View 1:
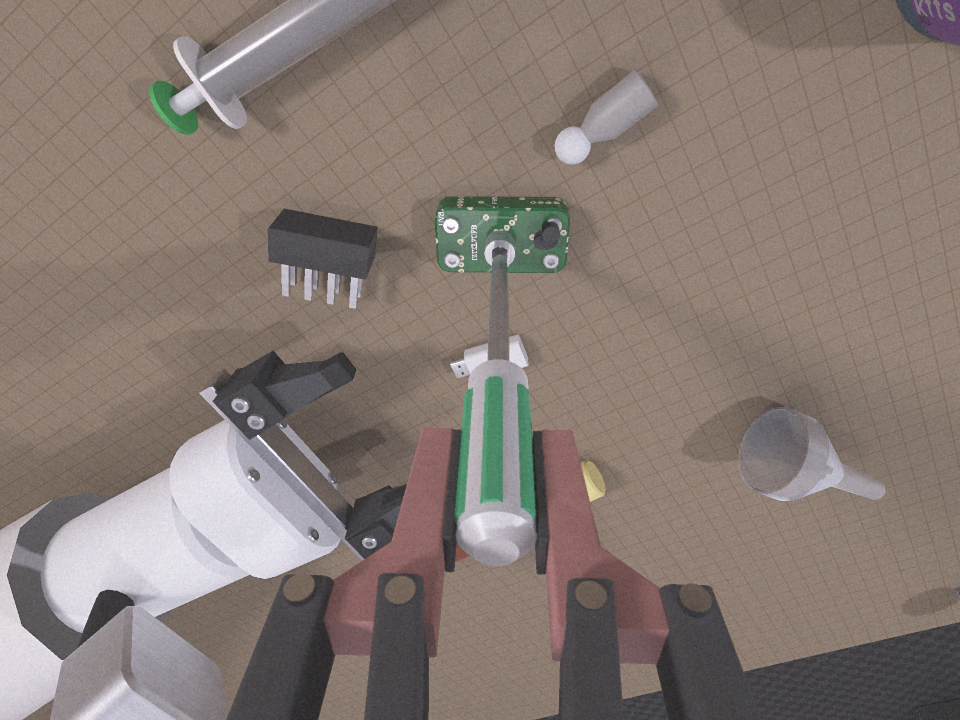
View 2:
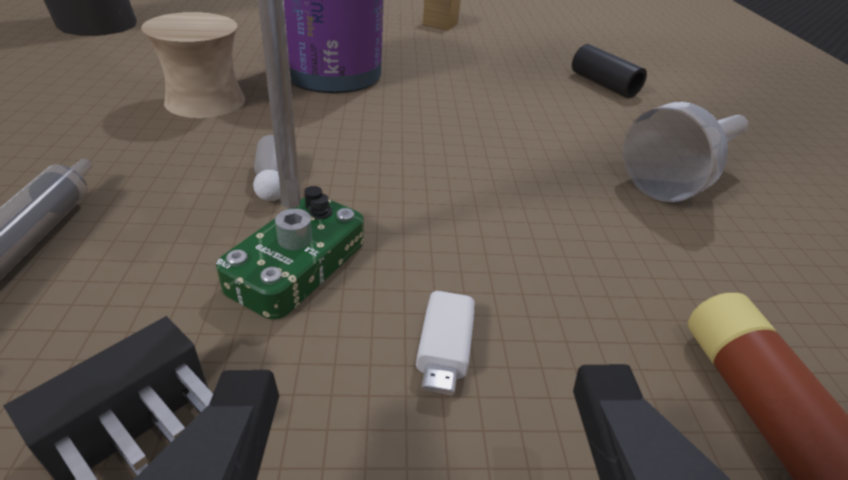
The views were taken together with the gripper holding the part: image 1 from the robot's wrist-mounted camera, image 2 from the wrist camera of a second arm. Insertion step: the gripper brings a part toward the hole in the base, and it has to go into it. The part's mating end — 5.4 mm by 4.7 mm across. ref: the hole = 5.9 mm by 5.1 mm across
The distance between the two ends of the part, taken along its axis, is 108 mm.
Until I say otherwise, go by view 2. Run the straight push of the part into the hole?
Yes. It's lined up and straight, so slide it straight in.
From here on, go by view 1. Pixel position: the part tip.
[499, 261]
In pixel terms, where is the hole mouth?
[499, 254]
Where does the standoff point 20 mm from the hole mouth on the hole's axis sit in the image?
[499, 283]
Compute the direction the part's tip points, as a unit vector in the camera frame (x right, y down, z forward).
[0.03, -0.59, 0.80]
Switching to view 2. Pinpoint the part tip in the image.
[291, 204]
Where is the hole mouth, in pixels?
[293, 219]
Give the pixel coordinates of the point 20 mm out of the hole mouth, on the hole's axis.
[286, 159]
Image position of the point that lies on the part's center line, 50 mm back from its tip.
[272, 20]
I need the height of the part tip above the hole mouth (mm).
5.3 mm
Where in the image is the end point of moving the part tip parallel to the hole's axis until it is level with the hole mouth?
[293, 219]
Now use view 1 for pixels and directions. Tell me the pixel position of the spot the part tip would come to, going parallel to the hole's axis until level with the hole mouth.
[499, 254]
